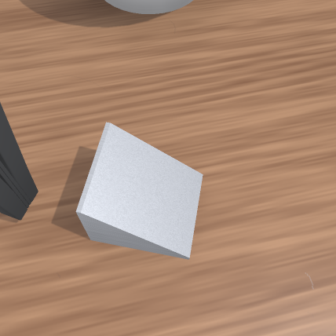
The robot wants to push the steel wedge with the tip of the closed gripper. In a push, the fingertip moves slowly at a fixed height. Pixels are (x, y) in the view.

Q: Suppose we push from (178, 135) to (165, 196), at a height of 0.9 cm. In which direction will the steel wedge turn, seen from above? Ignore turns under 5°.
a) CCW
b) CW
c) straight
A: b
